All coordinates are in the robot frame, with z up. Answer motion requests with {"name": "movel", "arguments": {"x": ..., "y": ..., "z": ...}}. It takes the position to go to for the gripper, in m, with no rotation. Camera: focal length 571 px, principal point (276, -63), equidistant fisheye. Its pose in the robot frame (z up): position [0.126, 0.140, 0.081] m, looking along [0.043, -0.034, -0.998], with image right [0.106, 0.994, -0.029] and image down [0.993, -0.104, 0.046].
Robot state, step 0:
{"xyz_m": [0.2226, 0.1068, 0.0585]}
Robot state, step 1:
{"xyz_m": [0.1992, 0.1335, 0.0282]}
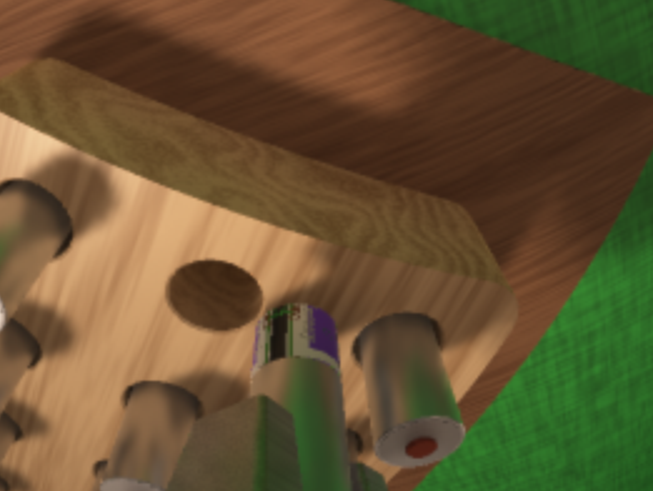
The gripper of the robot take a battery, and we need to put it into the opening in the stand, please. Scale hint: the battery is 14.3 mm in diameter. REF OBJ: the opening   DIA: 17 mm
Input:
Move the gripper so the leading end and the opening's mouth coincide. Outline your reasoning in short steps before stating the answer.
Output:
Now at [0.1992, 0.1335, 0.0282]
Move by [-0.0070, -0.0137, -0.0023]
x: 0.1992 - 0.0070 = 0.1922
y: 0.1335 - 0.0137 = 0.1198
z: 0.0282 - 0.0023 = 0.0259
=> {"name": "movel", "arguments": {"x": 0.1922, "y": 0.1198, "z": 0.0259}}
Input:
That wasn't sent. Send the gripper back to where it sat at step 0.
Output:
{"name": "movel", "arguments": {"x": 0.2226, "y": 0.1068, "z": 0.0585}}
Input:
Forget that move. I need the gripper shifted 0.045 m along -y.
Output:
{"name": "movel", "arguments": {"x": 0.1992, "y": 0.0885, "z": 0.0282}}
